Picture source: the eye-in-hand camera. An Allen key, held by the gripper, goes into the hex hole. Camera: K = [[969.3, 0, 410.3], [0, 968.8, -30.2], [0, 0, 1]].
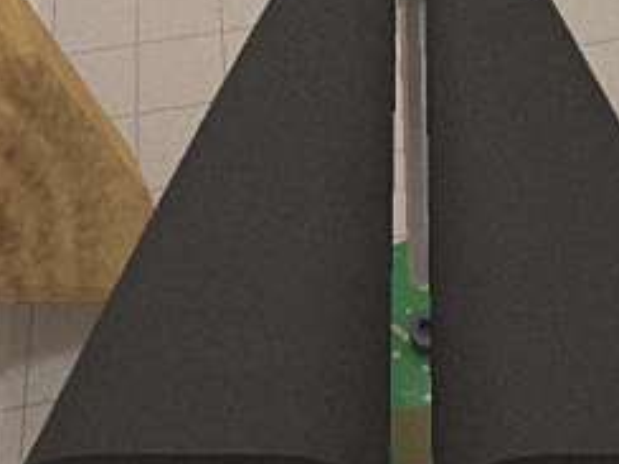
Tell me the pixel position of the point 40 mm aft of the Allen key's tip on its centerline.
(414, 72)
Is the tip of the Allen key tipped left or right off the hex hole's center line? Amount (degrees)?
Right, 1 deg
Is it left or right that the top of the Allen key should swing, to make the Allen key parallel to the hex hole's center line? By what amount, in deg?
Right, 1 deg
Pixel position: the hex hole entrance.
(427, 327)
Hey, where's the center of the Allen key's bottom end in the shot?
(419, 280)
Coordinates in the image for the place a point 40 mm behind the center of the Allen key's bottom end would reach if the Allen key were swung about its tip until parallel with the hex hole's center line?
(419, 141)
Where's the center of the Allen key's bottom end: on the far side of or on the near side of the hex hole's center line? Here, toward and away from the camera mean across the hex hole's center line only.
Near side
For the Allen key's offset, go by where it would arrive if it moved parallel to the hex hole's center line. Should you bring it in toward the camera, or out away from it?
Out away from it
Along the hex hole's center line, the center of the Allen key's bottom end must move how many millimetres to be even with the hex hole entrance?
28.1 mm
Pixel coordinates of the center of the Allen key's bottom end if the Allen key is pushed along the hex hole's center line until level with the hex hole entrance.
(419, 348)
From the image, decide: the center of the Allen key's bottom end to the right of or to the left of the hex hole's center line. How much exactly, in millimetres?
Left, 1.3 mm
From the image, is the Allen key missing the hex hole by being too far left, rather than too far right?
Yes
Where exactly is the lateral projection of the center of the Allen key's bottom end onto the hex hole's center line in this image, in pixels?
(428, 257)
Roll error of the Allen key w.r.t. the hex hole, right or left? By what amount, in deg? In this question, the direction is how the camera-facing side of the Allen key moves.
Can't tell exactly from this view: somewhere between 16 deg left and 15 deg right. A closer look or another angle would help.
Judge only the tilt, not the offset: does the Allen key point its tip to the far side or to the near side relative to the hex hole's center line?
Near side
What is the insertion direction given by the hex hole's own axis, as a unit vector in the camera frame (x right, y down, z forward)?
[0.01, 0.66, 0.75]
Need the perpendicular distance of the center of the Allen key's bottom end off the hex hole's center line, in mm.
4.0 mm
